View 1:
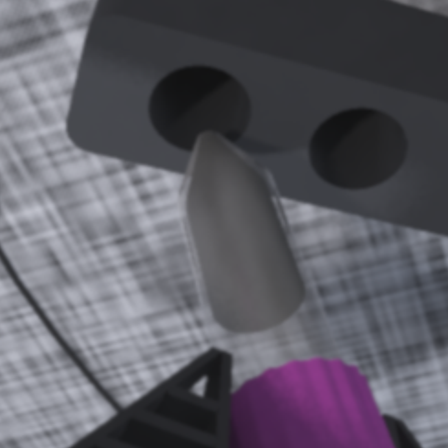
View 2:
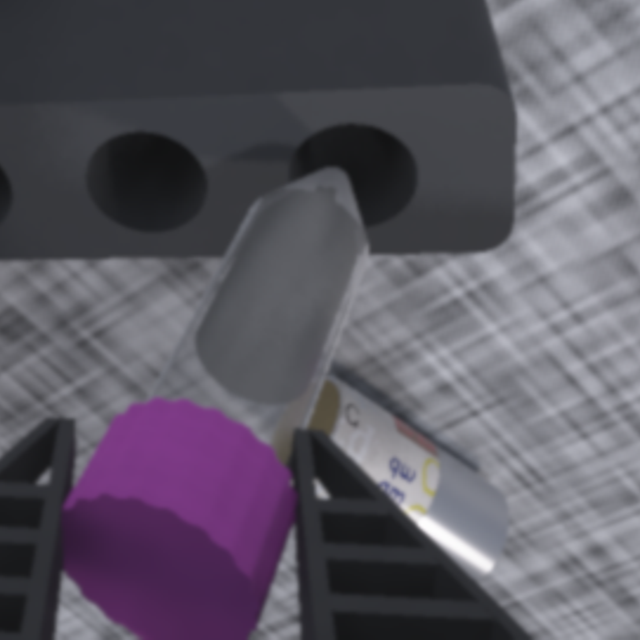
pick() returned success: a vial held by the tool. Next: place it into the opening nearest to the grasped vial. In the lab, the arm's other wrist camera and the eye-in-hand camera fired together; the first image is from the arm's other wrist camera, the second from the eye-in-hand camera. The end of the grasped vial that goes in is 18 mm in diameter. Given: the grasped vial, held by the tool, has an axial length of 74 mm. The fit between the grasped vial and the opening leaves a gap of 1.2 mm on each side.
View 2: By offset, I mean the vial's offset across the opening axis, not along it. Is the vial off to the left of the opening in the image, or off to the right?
It's off to the left.
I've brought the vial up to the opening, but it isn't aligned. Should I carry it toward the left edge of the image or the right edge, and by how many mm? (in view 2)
The right edge, 2.8 mm
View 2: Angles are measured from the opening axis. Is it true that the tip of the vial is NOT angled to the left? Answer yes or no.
yes
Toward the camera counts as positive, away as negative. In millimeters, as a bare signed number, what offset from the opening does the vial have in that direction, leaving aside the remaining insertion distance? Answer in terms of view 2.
2.9
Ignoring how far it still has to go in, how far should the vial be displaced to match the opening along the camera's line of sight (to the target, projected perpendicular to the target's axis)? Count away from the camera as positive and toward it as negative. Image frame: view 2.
+2.9 mm
